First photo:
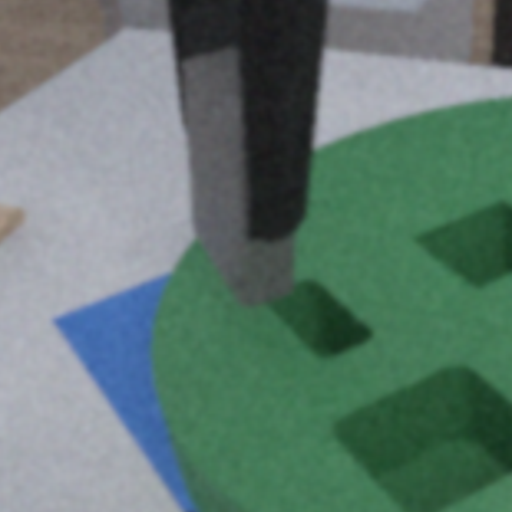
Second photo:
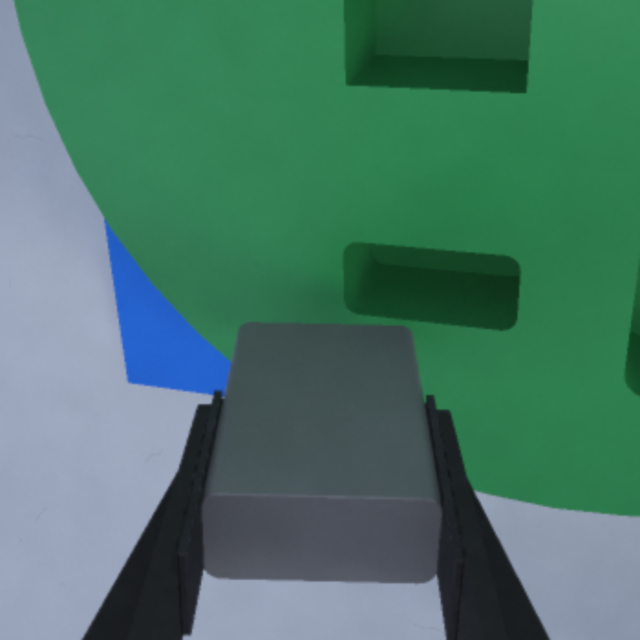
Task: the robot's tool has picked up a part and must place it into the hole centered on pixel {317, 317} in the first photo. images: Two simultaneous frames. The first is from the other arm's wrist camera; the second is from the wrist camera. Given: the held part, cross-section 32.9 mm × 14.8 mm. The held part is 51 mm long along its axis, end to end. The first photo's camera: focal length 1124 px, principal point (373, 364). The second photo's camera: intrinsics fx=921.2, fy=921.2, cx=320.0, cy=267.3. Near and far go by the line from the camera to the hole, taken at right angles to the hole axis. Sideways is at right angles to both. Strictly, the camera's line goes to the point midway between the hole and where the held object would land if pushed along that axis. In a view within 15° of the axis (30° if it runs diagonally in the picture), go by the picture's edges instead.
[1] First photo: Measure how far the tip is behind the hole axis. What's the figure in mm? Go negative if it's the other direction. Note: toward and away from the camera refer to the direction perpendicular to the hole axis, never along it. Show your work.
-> The first photo: tip at (242, 258), hole at (317, 317)
The second photo: tip at (324, 358), hole at (429, 286)
Let g be the gap along the axis, d the offset away from the first photo's camera, and s the offset to the right in the first photo
s ≈ -16.0 mm
In the first photo it looks 17.9 mm out along the axis: 0.81 g + 0.58 d + 0.02 s = 17.9
In the second photo it looks -13.1 mm across the axis (right is positive): -1.0 d + 0.06 s = -13.1
Solving: g = 13.8 mm, d = 12.1 mm
=> 12.1
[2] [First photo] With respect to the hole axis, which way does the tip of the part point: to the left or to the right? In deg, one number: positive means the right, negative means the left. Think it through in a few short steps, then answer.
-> Tip at (242, 258)
50 mm back along its center line: (239, 99)
If it were straight, that would be at (204, 75)
The difference has a component of 31.2 px to the right
At about 4.49 px/mm, that's 31.2 / 4.49 = 6.9 mm
Its tail end leans asin(6.9 / 50) = 8° that way, so its tip points to the left
=> -8
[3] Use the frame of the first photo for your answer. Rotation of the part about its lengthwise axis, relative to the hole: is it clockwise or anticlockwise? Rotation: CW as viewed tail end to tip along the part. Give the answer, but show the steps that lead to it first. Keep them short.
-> Across its tip, its midline runs from (215, 267) to (268, 249)
Matched to the hole, that would run from (216, 267) to (268, 249)
So it's rolled about 2° clockwise
=> Clockwise
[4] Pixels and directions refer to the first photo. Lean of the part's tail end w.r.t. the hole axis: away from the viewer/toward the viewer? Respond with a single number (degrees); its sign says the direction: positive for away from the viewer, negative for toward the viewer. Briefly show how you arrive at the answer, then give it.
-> If it were straight, the part would be seen about 58° from end-on
It's seen about 45° from end-on
Its tail end leans 58 - 45 = 13° toward the viewer, so its tip points away from the viewer
=> -13
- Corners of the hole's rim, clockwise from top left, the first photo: (259, 298), (312, 276), (378, 336), (322, 361)
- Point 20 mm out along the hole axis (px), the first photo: (306, 251)
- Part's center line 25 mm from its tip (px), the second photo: (323, 432)
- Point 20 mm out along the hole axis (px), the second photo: (408, 337)
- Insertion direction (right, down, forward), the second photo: [0.28, -0.43, 0.86]
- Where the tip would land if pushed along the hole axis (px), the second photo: (343, 323)
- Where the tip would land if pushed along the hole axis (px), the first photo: (251, 301)
